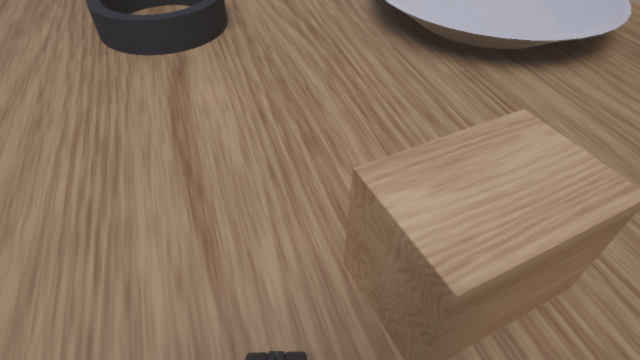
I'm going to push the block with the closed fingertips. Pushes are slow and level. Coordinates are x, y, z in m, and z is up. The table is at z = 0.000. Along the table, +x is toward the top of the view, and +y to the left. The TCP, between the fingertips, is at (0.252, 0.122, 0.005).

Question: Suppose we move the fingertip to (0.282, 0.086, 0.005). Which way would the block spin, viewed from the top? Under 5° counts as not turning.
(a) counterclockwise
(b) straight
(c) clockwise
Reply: c

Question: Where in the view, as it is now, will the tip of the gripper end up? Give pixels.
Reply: (382, 276)
